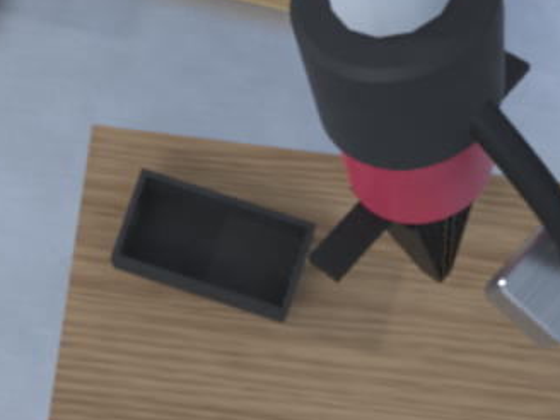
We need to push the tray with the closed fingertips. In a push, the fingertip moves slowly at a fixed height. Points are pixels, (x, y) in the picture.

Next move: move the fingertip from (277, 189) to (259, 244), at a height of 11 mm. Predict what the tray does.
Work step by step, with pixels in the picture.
In the picture, it goes mostly down.
The center of mass is at (213, 248).
The push's line passes right of the center of mass.
Pushing down, right of the center of mass, turns it clockwise.
Answer: It slides, and turns clockwise by about 20° (seen from above).
